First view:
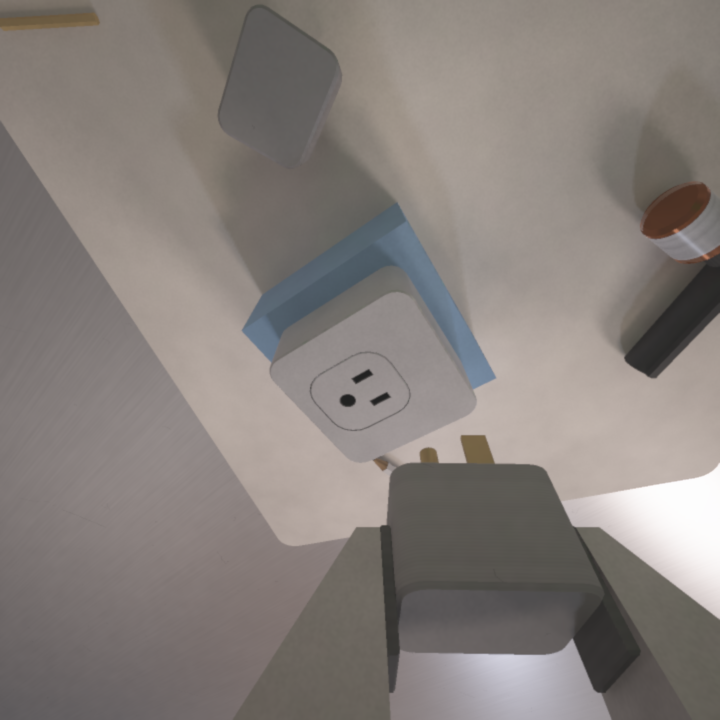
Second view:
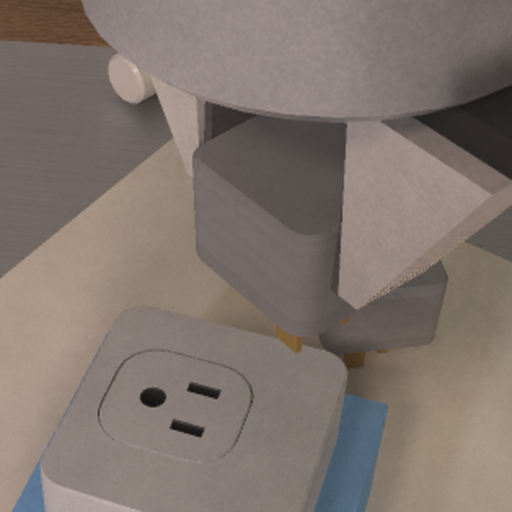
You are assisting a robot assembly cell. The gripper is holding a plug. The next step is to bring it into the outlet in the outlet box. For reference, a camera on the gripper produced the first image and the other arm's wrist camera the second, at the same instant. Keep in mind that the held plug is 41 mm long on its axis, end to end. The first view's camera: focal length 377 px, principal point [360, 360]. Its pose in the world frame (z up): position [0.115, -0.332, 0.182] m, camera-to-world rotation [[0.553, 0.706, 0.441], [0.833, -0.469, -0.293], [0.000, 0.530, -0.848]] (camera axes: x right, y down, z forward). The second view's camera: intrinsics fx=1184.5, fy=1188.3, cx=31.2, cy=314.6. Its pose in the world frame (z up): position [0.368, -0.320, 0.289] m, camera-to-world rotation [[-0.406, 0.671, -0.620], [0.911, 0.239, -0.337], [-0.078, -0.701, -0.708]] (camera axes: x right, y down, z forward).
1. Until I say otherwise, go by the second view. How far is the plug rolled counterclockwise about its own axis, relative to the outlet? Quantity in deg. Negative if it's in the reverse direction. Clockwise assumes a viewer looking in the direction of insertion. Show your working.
Across its tip, its midline runs from [269, 331] to [321, 300]
Matched to the outlet, that would run from [286, 340] to [304, 293]
So it's rolled about 34° clockwise
Final answer: -34

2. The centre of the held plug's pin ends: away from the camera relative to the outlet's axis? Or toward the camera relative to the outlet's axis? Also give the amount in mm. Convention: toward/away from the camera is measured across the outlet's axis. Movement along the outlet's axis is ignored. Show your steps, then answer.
The second view: tip at [295, 316], outlet at [175, 403]
The first view: tip at [449, 452], outlet at [360, 394]
Let g be the gap along the axis, d the offset away from the second view's camera, and s the offset to the right in the second view
s ≈ 25.5 mm
In the second view it looks 18.8 mm out along the axis: 0.65 g + 0.76 d - 0.05 s = 18.8
In the first view it looks 15.8 mm out along the axis: 0.6 g - 0.53 d - 0.59 s = 15.8
Solving: g = 42.6 mm, d = -10.0 mm
Final answer: Toward, 10.0 mm

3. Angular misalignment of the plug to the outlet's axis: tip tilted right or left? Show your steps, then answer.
Tip at [295, 316]
30 mm back along its center line: [300, 208]
If it were straight, that would be at [307, 206]
The difference has a component of 7.7 px left
At about 5.33 px/mm, that's 7.7 / 5.33 = 1.4 mm
Its rear end leans asin(1.4 / 30) = 3° that way, so its tip points right
Final answer: Right

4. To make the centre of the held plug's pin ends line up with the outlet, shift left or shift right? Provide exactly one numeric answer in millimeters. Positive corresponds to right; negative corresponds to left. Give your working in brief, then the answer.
Tip at [295, 316], outlet at [175, 403]
Gap along the axis ≈ 42.6 mm
Pushed straight in, it lands at [280, 443]
Its miss has a component of 107.5 px right
Scale that way ≈ 4.22 px/mm
Offset = 107.5 / 4.22 = 25.5 mm
Final answer: -25.5
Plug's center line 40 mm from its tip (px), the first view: [487, 618]
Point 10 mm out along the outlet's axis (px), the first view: [360, 410]
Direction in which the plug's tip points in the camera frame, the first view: [0.02, -0.57, 0.82]
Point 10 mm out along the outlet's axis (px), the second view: [176, 376]
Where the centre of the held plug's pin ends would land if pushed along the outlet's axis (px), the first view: [426, 366]

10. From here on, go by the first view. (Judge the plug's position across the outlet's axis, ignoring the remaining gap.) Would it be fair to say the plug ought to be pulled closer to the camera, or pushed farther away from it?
pushed

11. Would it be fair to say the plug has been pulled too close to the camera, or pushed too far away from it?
pulled

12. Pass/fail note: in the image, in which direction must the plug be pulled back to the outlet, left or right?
Left

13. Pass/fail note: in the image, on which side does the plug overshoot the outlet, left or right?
Right
